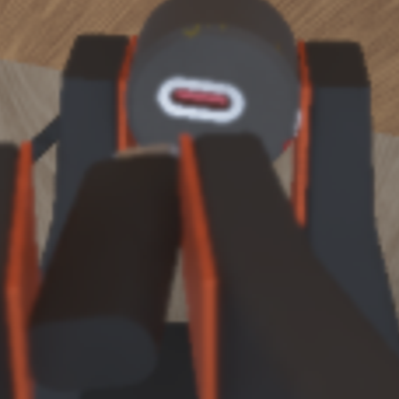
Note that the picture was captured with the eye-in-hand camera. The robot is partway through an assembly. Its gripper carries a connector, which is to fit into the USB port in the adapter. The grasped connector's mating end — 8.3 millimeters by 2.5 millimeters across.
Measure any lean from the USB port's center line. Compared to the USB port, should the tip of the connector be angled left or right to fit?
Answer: Left.
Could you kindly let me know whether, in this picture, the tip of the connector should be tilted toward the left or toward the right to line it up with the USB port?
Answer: The tip should be tilted toward the left.
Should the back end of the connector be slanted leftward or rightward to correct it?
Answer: It should be slanted rightward.
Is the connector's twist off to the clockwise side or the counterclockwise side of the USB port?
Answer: counterclockwise
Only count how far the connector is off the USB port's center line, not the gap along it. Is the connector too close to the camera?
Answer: No.
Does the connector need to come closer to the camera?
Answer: Yes.
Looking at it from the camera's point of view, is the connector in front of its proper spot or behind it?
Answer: behind
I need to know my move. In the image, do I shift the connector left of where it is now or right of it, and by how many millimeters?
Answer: Right of it, 6.0 mm
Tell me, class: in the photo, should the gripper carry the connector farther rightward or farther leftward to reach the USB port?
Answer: It should carry it farther rightward.
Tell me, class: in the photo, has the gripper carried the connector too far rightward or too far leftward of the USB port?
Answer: It has carried it too far leftward.
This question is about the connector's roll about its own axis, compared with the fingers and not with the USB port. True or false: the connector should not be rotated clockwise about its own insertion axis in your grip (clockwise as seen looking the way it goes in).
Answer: False
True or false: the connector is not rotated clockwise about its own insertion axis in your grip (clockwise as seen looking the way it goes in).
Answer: True
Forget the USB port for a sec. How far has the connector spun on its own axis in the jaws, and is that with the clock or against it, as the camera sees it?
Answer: 13.1 degrees against the clock
